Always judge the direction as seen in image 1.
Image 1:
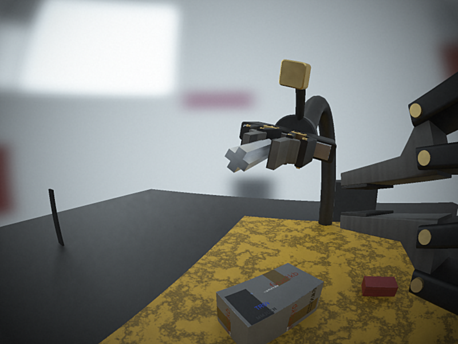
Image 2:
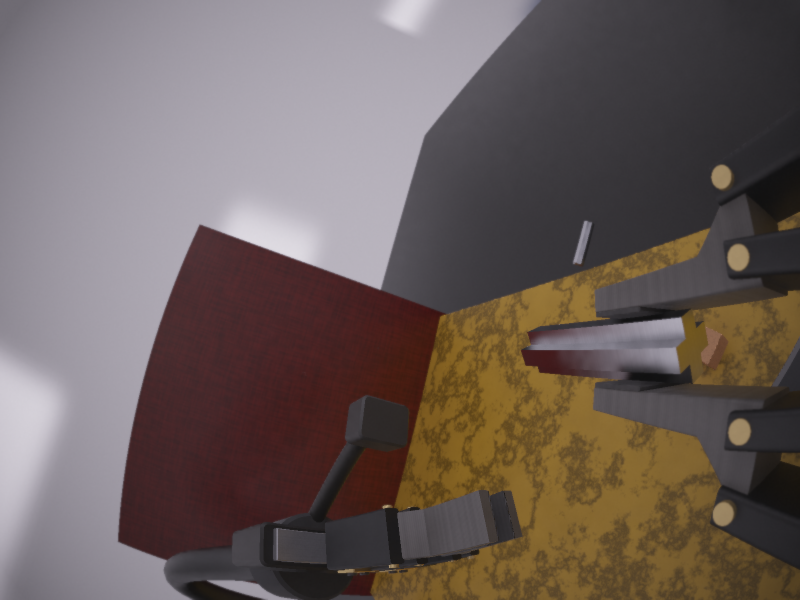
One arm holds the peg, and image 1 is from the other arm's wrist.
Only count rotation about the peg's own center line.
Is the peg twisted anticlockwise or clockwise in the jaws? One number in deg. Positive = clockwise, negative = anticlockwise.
22
